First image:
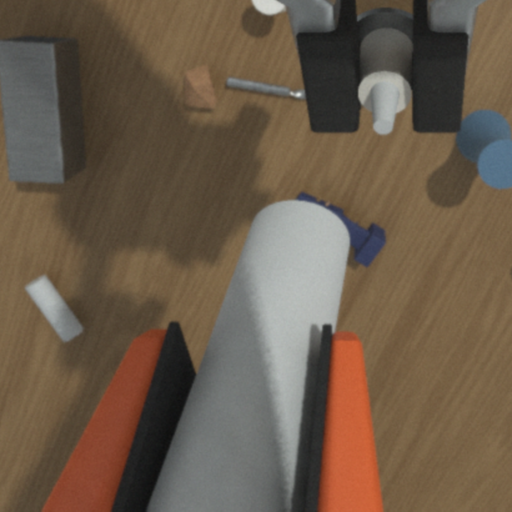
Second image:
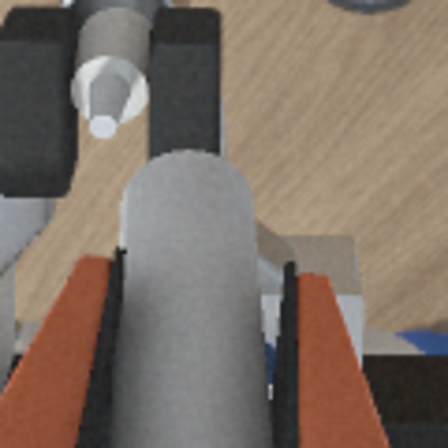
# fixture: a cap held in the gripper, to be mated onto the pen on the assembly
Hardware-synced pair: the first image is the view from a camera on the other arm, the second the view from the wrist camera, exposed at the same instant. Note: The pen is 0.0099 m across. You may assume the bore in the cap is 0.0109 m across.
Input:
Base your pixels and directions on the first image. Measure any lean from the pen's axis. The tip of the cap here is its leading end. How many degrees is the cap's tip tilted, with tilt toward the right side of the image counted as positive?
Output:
3°

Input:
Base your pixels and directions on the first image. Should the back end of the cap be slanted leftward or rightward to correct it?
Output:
It should be slanted rightward.
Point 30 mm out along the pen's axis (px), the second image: (74,279)

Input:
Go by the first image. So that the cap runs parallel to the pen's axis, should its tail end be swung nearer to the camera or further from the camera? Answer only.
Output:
Further

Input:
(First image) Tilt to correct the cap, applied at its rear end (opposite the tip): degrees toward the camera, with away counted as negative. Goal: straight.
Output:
-4°
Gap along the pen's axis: 20.2 mm
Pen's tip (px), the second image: (102,126)
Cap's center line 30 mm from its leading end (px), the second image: (190,421)

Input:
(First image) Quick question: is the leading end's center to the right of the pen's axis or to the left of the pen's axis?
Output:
Left

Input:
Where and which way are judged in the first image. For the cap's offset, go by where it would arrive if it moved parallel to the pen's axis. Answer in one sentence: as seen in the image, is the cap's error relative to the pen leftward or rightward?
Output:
Its error is leftward.
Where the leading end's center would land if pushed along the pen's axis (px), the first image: (318,137)
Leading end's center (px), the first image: (300,236)
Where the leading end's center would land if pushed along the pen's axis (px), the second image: (194,110)
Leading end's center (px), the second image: (187,204)
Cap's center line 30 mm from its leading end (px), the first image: (237,475)
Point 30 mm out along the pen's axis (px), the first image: (374,288)
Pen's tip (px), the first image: (383,127)

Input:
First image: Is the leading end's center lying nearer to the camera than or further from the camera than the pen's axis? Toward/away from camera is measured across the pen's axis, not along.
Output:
Further

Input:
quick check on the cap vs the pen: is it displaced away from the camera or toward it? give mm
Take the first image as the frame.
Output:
away from the camera, 3.7 mm

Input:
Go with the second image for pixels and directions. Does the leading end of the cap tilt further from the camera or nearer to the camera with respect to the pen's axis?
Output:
Nearer

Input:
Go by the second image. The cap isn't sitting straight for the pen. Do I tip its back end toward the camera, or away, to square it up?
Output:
Toward
